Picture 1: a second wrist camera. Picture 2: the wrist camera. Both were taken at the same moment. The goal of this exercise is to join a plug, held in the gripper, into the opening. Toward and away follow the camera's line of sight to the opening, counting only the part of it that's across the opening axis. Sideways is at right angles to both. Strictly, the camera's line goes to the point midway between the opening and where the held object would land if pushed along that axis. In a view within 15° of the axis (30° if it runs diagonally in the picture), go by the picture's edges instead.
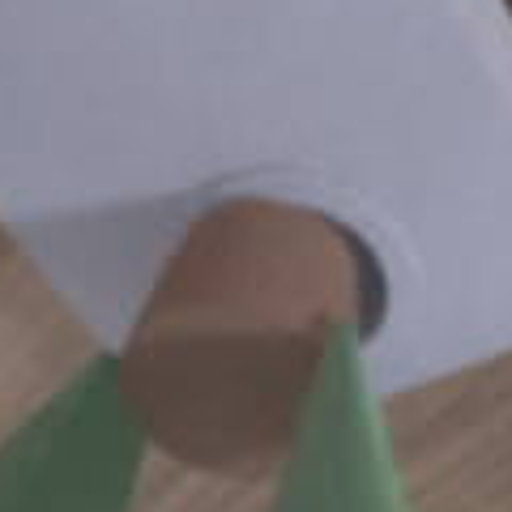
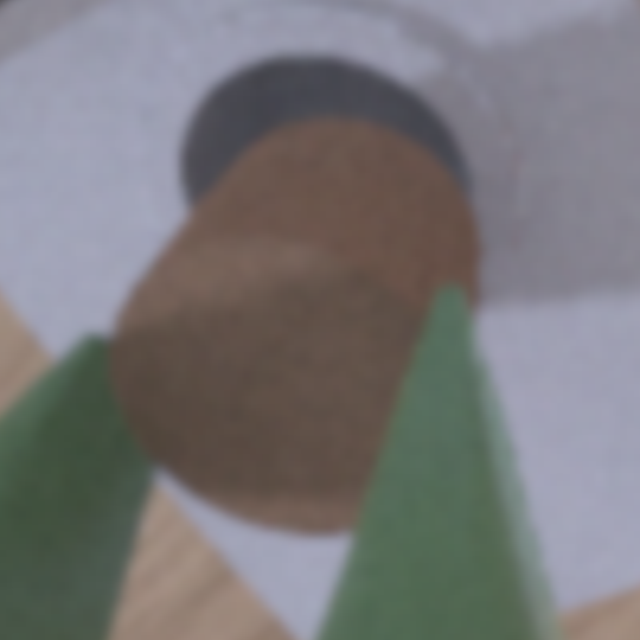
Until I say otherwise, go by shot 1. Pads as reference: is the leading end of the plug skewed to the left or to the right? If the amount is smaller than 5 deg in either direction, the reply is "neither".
neither

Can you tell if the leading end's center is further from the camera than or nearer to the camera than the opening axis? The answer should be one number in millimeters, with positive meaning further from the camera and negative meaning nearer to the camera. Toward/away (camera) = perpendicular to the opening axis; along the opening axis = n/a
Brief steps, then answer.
Shot 1: leading end at [266, 273], opening at [289, 288]
Shot 2: leading end at [348, 240], opening at [324, 189]
Let g be the gap along the axis, d the offset away from shot 1's camera, and s the offset to the right in shot 1
s ≈ -4.1 mm
In shot 1 it looks -1.1 mm out along the axis: 0.62 g + 0.78 d + 0.01 s = -1.1
In shot 2 it looks 3.7 mm out along the axis: 0.57 g - 0.82 d + 0.07 s = 3.7
Solving: g = 2.4 mm, d = -3.2 mm
So: -3.2

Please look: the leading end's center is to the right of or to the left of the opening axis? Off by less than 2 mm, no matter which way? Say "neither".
Left
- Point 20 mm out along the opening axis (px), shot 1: [265, 370]
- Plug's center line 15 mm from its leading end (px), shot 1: [249, 338]
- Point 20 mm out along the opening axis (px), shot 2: [277, 302]
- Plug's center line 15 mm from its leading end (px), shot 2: [313, 320]
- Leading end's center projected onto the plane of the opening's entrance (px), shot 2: [353, 227]
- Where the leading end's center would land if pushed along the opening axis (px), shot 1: [269, 264]
